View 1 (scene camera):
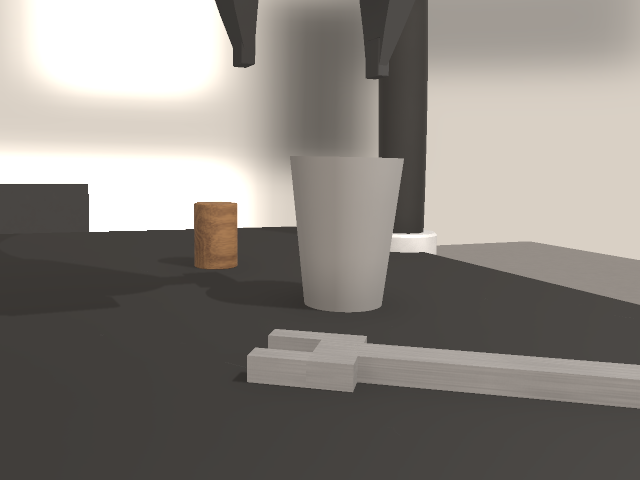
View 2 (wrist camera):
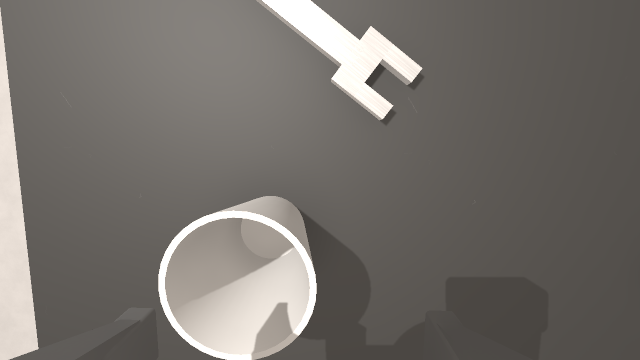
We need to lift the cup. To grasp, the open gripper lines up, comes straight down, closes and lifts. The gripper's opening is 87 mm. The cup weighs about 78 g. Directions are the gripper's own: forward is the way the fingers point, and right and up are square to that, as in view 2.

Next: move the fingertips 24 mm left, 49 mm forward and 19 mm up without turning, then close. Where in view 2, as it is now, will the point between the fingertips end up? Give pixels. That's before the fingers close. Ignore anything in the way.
(249, 233)

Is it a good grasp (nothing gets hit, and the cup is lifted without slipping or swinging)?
No.
